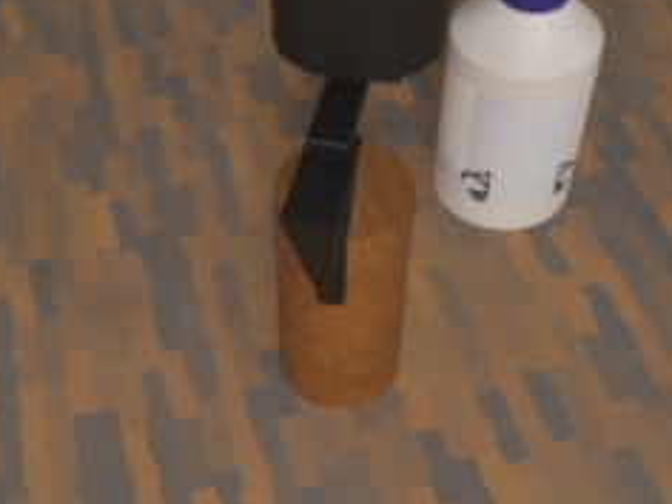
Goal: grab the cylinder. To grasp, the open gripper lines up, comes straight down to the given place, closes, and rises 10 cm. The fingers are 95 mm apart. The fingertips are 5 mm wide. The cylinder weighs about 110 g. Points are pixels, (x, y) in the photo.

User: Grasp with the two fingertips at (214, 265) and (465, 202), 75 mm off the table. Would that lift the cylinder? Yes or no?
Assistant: Yes
